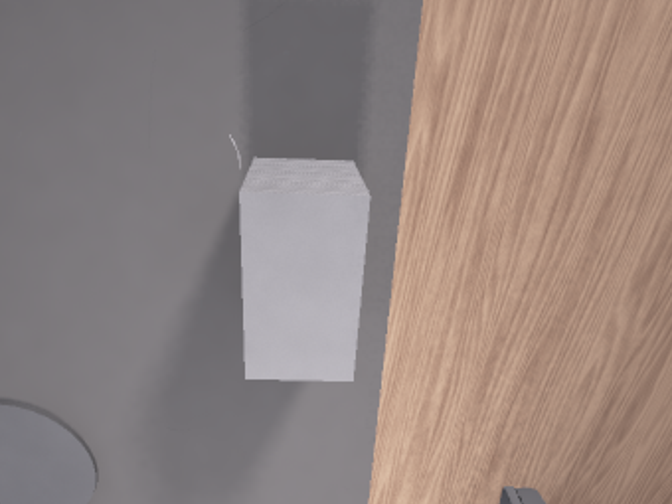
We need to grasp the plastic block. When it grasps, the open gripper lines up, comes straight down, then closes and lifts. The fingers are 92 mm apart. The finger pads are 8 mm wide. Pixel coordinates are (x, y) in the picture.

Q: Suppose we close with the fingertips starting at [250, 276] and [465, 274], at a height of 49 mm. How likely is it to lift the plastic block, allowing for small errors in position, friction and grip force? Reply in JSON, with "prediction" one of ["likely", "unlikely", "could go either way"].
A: {"prediction": "could go either way"}
